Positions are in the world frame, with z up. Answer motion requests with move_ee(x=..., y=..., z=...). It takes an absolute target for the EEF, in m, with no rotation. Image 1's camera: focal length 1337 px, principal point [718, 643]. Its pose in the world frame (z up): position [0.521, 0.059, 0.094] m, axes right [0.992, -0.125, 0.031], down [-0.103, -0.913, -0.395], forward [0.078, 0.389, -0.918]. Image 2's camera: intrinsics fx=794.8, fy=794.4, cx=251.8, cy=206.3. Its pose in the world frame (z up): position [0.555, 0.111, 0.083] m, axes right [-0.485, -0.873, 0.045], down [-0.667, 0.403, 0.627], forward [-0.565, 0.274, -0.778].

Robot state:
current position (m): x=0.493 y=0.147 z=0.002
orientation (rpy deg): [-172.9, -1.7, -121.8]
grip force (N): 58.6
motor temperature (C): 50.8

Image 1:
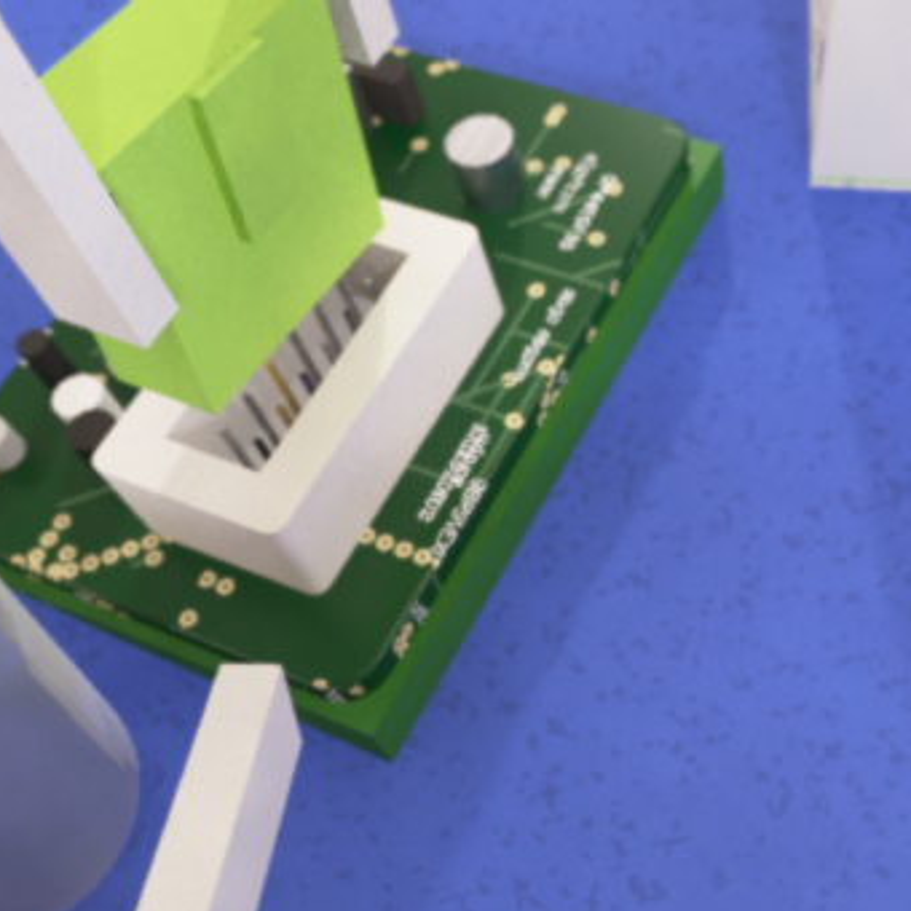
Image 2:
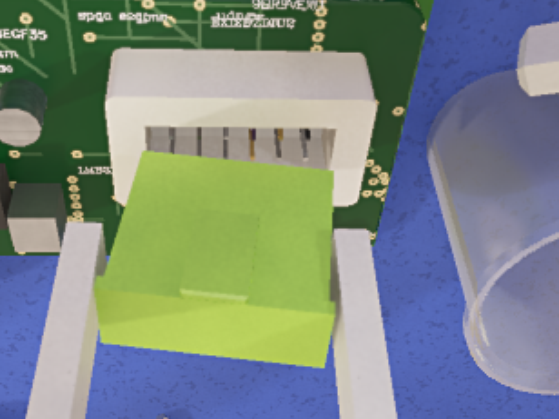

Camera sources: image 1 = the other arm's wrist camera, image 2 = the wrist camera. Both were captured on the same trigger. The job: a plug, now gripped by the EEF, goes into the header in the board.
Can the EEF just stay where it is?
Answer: move_ee(x=0.493, y=0.147, z=0.002)
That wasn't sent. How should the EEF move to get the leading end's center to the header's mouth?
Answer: move_ee(x=0.495, y=0.145, z=-0.003)
